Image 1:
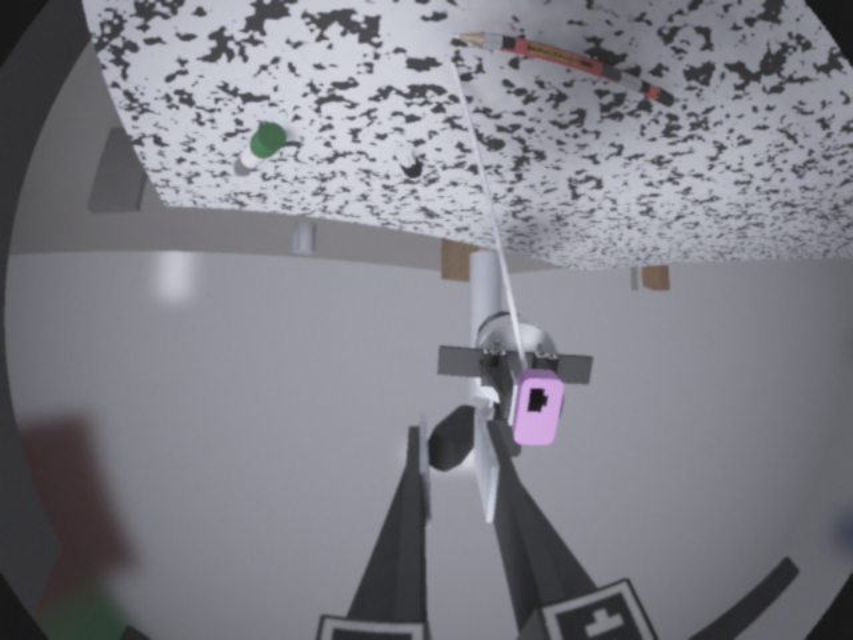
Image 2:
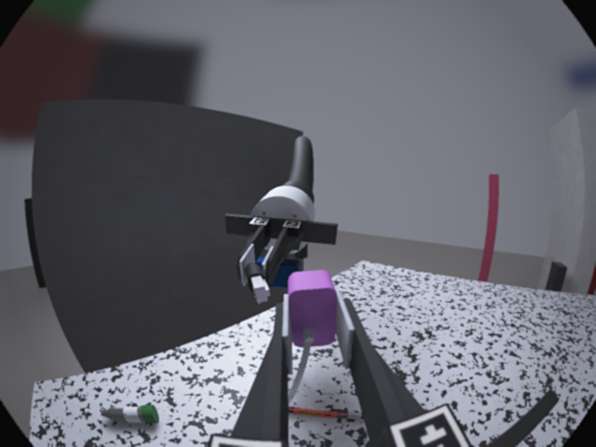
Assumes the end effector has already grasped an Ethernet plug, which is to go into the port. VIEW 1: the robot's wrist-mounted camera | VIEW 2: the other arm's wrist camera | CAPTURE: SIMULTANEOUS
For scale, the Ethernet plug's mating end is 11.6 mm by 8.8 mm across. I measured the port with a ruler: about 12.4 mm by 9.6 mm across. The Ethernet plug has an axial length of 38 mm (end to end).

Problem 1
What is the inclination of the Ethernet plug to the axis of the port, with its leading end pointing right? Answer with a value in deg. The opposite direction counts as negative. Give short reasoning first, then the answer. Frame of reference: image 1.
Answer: Leading end at [480, 410]
30 mm back along its center line: [451, 442]
If it were straight, that would be at [480, 446]
The difference has a component of 27.4 px left
At about 3.11 px/mm, that's 27.4 / 3.11 = 8.8 mm
Its tail end leans asin(8.8 / 30) = 17° that way, so its leading end points right
Answer: 17
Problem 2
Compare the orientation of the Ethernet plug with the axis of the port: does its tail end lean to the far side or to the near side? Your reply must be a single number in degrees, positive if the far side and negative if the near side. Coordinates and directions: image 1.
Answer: -6
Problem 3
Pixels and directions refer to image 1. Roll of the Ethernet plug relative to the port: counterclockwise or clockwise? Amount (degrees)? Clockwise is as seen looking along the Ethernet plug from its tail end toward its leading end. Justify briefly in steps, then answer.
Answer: Across its leading end, its midline runs from [470, 408] to [491, 413]
Matched to the port, that would run from [470, 408] to [491, 412]
So it's rolled about 2° clockwise
Answer: clockwise, 2 degrees
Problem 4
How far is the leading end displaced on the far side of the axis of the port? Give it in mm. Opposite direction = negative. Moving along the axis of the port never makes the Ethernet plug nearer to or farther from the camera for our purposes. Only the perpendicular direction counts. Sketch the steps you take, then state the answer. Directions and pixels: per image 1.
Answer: Image 1: leading end at [480, 410], port at [535, 400]
Image 2: leading end at [261, 294], port at [306, 310]
Let g be the gap along the axis, d the offset away from image 1's camera, and s the offset to the right in image 1
s ≈ -24.5 mm
In image 1 it looks -5.8 mm out along the axis: 0.4 g + 0.9 d + 0.19 s = -5.8
In image 2 it looks 12.6 mm out along the axis: 0.61 g + 0.73 d - 0.3 s = 12.6
Solving: g = 21.6 mm, d = -10.9 mm
Answer: -10.9
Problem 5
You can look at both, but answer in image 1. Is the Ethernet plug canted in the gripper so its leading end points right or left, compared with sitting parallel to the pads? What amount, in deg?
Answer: right, 28 degrees
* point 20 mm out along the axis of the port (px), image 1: [543, 417]
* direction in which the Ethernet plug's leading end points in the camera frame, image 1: [0.47, -0.09, 0.88]
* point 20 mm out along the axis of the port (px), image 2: [303, 291]
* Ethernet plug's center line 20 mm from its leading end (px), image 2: [255, 280]
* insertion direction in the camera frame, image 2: [0.03, 0.24, -0.97]
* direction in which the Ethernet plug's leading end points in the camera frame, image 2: [0.34, 0.22, -0.91]
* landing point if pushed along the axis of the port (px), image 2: [256, 315]
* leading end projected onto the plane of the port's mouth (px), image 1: [481, 392]
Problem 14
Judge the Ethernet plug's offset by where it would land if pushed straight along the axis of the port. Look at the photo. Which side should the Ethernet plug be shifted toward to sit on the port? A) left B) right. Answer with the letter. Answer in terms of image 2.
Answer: B
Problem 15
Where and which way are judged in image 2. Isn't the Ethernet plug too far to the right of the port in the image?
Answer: No
